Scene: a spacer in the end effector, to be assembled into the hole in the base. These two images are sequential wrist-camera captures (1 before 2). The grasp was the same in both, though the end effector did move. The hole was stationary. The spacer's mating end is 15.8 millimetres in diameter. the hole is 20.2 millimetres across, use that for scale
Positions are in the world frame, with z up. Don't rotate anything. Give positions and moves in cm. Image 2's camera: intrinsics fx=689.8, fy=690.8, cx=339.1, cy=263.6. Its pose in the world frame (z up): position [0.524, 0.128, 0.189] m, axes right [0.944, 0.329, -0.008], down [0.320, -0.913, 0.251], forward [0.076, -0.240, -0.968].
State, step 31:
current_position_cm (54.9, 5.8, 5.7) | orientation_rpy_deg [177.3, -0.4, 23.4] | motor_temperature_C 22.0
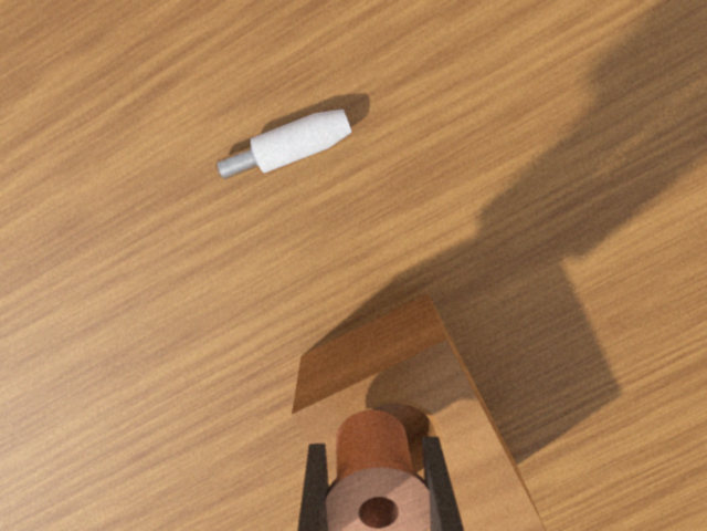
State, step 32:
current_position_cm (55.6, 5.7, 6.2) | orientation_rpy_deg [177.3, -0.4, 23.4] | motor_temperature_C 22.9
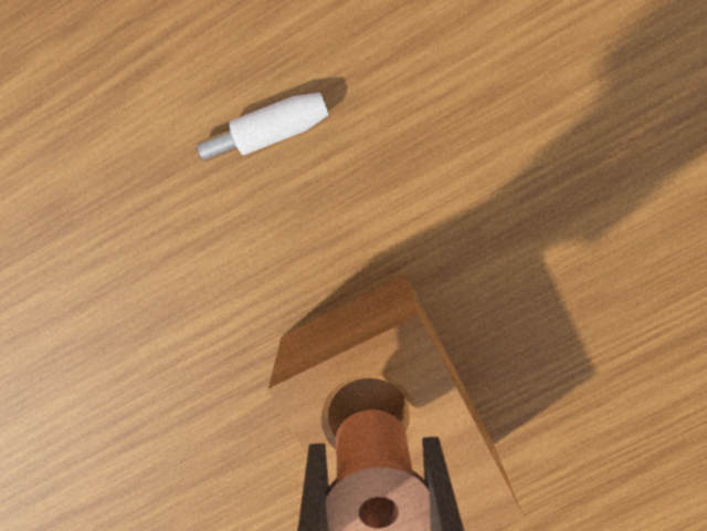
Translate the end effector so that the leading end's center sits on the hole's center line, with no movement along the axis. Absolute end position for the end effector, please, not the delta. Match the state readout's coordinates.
(55.7, 5.5, 6.2)

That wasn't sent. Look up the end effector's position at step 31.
(54.9, 5.8, 5.7)
